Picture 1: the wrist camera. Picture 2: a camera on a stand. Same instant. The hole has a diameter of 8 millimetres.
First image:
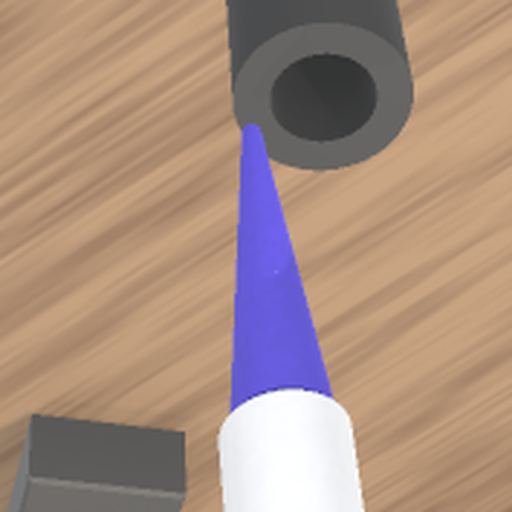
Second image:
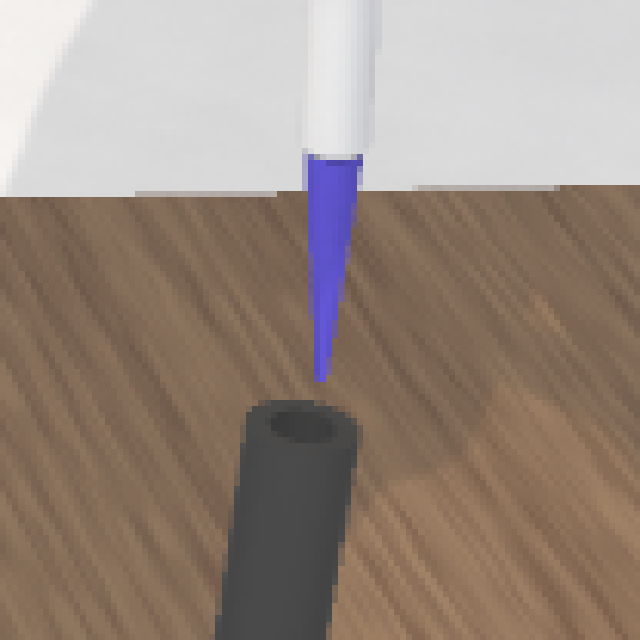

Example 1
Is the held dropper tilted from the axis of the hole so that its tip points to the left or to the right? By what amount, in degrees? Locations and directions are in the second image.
right, 5°
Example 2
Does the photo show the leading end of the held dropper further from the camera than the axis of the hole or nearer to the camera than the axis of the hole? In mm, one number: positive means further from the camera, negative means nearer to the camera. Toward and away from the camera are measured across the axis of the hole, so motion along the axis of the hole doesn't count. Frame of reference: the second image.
5.4
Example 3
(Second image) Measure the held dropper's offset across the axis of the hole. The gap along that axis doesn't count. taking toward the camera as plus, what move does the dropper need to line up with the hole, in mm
+5.4 mm
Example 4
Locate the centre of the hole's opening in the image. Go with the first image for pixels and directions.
(323, 98)
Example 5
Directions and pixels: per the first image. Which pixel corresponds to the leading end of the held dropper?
(251, 131)
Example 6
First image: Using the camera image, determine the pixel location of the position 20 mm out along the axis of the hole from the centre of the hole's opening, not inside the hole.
(345, 266)
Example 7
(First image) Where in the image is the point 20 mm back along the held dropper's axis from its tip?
(273, 325)
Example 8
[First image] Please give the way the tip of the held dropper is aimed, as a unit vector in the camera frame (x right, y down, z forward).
[-0.19, -0.62, 0.76]
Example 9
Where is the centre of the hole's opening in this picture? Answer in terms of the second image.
(302, 426)
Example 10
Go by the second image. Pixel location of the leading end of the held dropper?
(321, 379)
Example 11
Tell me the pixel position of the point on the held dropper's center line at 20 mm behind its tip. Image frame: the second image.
(330, 220)
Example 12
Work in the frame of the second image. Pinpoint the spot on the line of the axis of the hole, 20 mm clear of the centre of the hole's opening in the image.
(326, 269)
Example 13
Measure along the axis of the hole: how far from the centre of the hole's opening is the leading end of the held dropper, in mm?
3.6 mm
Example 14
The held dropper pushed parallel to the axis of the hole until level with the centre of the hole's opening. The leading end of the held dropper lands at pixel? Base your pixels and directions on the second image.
(316, 407)
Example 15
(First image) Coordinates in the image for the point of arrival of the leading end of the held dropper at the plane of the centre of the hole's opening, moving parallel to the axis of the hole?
(249, 103)
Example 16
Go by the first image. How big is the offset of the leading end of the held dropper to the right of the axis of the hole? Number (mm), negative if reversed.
-5.5
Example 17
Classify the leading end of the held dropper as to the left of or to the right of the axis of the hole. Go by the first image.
left
